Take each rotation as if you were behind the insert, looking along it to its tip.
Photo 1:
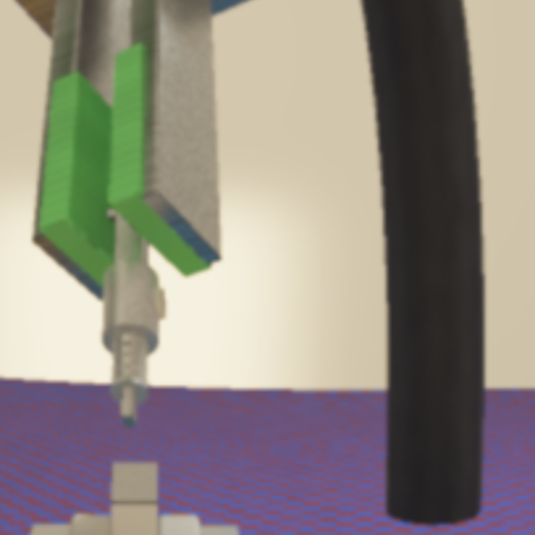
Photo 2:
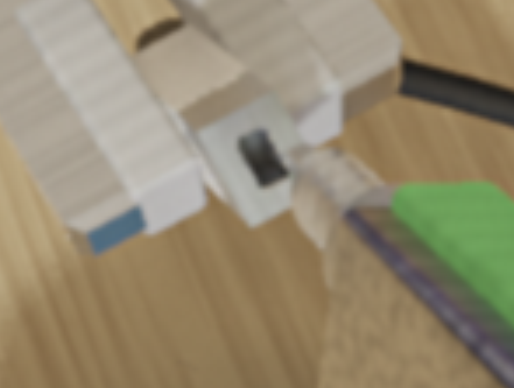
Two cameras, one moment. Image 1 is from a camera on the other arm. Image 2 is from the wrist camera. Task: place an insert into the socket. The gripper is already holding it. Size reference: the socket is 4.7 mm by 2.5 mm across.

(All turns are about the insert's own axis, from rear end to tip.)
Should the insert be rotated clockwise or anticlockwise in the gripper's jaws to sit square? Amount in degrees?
24 degrees clockwise

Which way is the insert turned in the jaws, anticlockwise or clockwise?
anticlockwise
